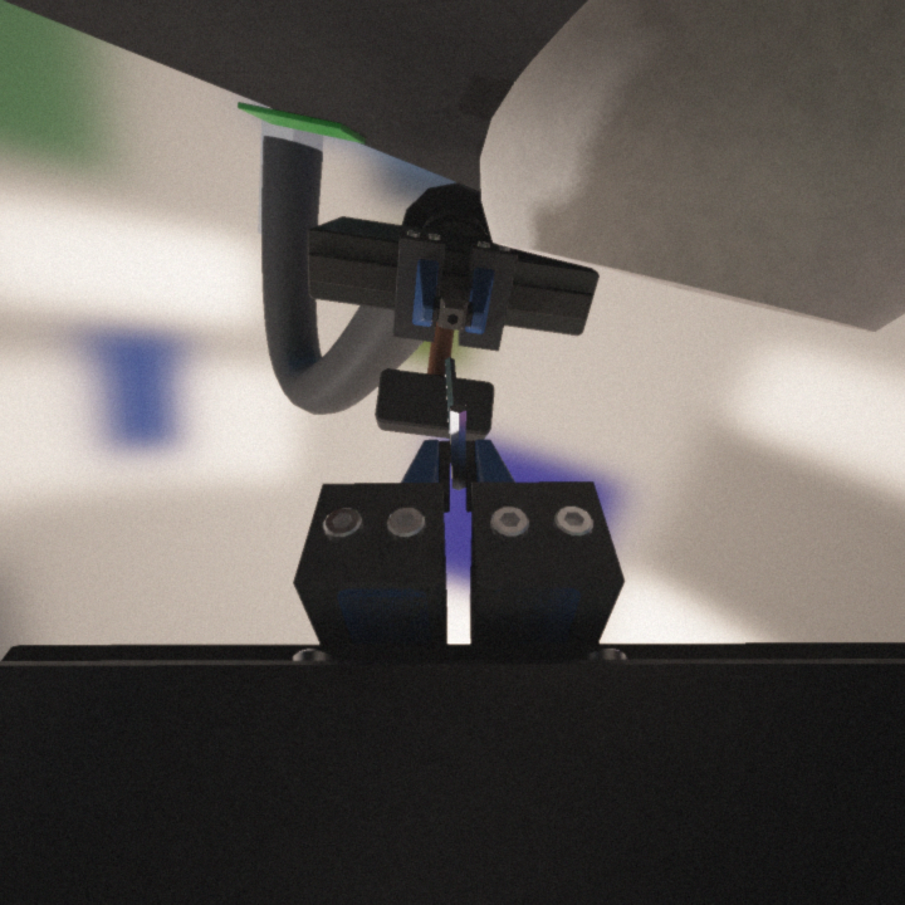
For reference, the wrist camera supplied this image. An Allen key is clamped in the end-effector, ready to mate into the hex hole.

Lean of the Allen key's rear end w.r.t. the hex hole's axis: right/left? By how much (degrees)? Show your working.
Leading end at [449, 361]
50 mm back along its center line: [458, 483]
If it were straight, that would be at [448, 454]
The difference has a component of 11.2 px right
At about 5.16 px/mm, that's 11.2 / 5.16 = 2.2 mm
Its rear end leans asin(2.2 / 50) = 3° that way, so its leading end points left
So: Right, 3 deg
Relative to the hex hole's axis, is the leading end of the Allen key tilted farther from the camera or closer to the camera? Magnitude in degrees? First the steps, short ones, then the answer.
If it were straight, the Allen key would be seen about 20° from end-on
It's seen about 28° from end-on
Its rear end leans 28 - 20 = 8° farther from the camera, so its leading end points closer to the camera
So: Closer, 8 deg
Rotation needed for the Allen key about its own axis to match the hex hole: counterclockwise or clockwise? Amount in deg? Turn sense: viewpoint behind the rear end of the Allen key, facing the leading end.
Can't tell exactly from this view: somewhere between 34 deg clockwise and 4 deg clockwise. A closer look or another angle would help.
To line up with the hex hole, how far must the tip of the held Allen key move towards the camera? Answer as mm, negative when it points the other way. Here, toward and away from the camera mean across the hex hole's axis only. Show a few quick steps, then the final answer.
Leading end at [449, 361], hex hole at [452, 319]
Gap along the axis ≈ 24.6 mm
Pushed straight in, it lands at [450, 335]
Its miss has a component of 16.1 px farther from the camera
Scale that way ≈ 3.06 px/mm
Offset = 16.1 / 3.06 = 5.3 mm
So: 5.3
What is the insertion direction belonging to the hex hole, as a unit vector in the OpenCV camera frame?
[0.00, -0.52, 0.85]
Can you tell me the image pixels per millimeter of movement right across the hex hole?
3.1
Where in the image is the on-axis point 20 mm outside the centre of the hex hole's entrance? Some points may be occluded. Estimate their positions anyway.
[452, 338]
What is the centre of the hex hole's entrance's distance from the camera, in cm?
15.4 cm
